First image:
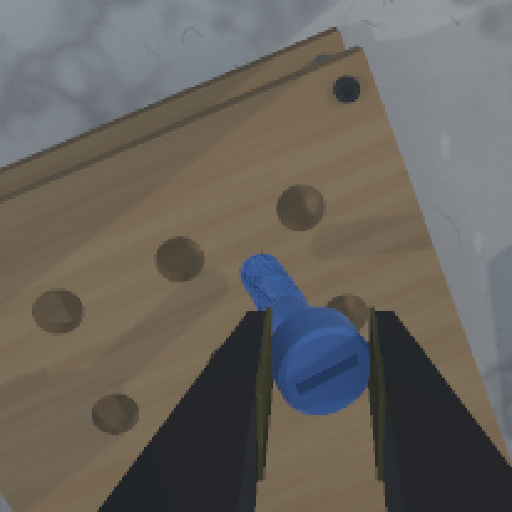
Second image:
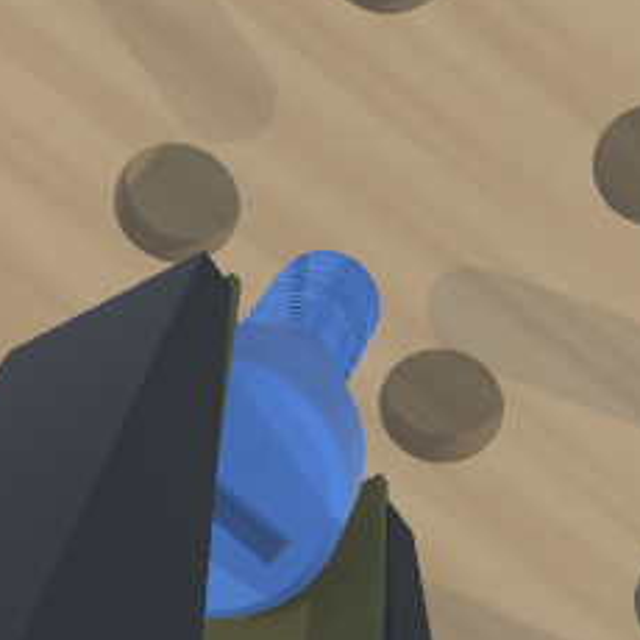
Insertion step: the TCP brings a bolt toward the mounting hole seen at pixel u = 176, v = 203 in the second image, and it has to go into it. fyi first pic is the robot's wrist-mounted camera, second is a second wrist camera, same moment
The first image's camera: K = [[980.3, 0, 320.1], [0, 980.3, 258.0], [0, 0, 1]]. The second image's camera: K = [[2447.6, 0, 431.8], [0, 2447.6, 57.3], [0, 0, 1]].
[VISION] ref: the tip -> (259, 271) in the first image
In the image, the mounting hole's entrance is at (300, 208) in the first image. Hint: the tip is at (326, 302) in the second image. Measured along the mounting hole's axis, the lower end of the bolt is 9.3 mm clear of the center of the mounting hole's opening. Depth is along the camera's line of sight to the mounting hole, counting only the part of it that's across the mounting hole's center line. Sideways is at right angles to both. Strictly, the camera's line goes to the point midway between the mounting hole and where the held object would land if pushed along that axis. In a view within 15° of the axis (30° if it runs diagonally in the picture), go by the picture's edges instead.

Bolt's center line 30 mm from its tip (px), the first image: (308, 344)
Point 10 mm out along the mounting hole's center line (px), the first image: (309, 225)
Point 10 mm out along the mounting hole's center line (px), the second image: (152, 252)
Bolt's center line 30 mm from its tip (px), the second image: (243, 436)
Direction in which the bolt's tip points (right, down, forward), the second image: [0.12, -0.17, 0.98]
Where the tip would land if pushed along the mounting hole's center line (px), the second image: (340, 253)
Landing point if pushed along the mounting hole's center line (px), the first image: (253, 253)
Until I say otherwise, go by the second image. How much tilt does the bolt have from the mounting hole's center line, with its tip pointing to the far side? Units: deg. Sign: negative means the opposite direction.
6
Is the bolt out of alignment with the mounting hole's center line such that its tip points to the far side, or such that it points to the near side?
Far side
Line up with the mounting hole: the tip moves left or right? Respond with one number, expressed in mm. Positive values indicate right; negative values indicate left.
-12.7
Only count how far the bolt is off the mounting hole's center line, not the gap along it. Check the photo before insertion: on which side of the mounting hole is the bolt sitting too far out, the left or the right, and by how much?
The right, 12.7 mm
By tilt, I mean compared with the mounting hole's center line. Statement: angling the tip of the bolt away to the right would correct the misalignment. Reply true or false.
false
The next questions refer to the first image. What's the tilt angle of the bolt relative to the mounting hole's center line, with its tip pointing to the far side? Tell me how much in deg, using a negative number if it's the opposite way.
-4
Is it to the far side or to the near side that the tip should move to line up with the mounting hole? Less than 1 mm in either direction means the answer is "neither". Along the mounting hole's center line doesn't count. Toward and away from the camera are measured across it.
Near side
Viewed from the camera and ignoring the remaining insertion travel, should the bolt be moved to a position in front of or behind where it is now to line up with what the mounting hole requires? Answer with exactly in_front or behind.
in_front
